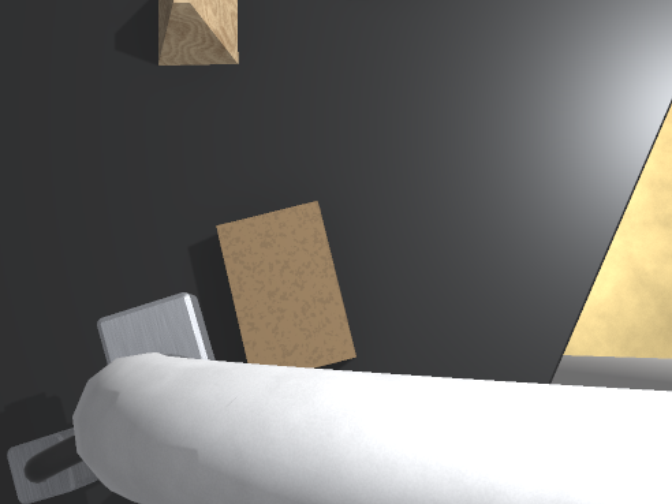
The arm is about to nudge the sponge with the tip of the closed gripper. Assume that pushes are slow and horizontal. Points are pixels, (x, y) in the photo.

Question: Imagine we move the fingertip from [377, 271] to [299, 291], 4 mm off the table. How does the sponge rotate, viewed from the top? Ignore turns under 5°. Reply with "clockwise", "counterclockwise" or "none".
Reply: none

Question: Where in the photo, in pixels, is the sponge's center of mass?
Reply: [287, 292]

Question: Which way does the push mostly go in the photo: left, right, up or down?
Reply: left
